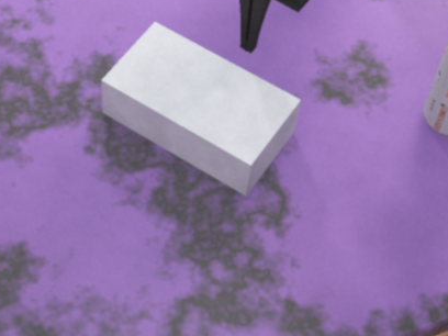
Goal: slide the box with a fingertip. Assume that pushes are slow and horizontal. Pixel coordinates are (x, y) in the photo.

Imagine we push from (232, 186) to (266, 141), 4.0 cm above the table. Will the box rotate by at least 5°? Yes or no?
Yes
